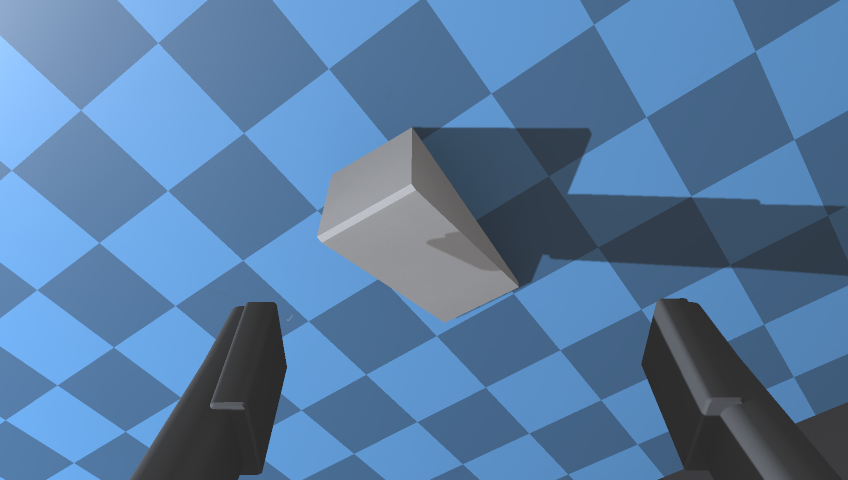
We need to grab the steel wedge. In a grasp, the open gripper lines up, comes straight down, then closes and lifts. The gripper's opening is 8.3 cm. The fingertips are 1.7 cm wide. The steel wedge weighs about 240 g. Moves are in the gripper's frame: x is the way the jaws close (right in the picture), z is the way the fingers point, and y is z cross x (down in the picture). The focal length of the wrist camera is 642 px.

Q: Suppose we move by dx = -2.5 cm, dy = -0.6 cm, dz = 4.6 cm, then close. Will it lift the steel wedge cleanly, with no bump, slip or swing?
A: Yes.

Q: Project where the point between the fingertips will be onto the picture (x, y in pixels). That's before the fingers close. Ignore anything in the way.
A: (366, 209)
